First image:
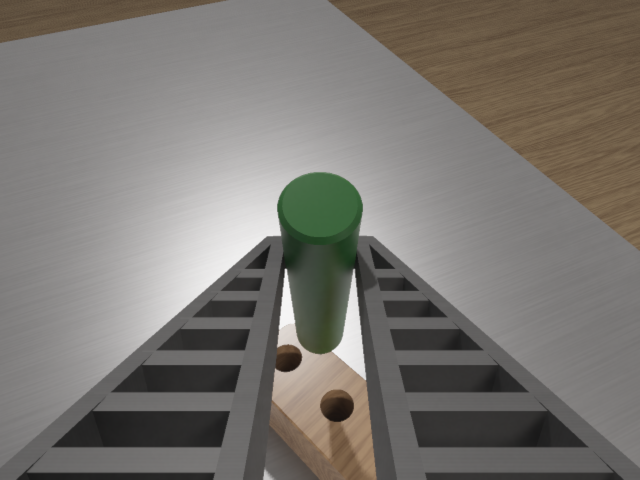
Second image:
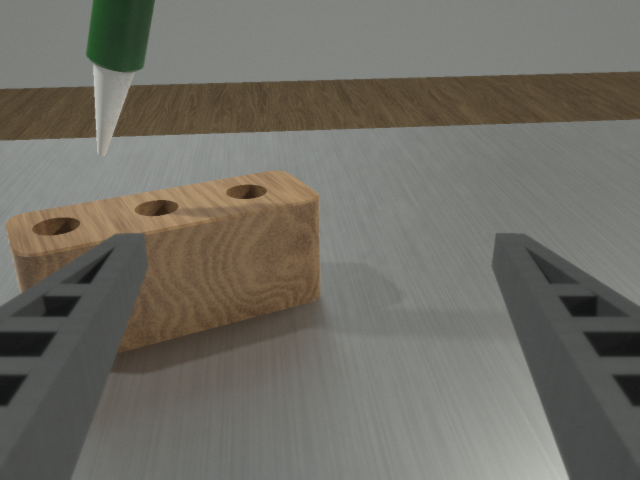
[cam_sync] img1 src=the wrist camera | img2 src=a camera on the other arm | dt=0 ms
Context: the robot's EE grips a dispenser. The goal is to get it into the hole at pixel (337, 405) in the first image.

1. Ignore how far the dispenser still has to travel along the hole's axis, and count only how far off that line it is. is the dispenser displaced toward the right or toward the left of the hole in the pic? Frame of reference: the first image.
toward the left

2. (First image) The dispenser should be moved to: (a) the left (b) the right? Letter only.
b

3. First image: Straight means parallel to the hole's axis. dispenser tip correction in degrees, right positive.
2

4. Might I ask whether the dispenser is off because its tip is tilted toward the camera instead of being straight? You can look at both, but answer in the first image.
No

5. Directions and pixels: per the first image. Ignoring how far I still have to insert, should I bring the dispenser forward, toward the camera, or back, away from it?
I should bring it forward.

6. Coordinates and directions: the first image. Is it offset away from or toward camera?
Away

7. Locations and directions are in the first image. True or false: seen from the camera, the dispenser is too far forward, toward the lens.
False
